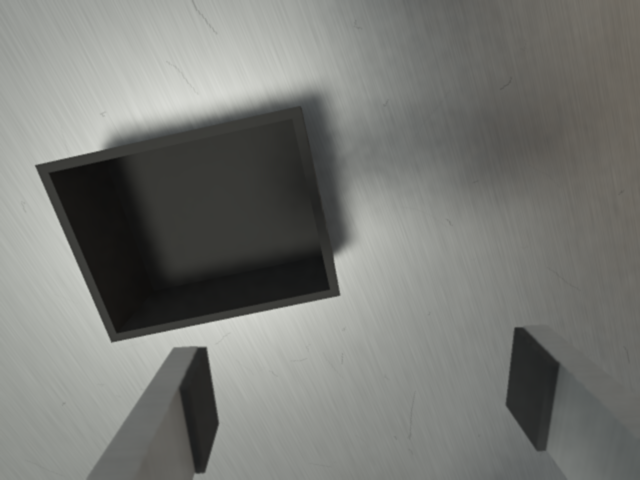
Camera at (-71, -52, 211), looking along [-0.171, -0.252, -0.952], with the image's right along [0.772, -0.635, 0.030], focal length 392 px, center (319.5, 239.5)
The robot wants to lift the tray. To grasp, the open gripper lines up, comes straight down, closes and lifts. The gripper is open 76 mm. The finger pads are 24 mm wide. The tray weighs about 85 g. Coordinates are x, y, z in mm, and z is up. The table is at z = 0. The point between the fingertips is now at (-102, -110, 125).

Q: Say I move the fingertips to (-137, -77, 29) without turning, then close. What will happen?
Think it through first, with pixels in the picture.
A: Open fingertips: (157, 251) and (314, 242)
Their height above the table: 29 mm
Way in: a finger hits the tray at (317, 231).
Answer: A finger hits the tray on the way in.
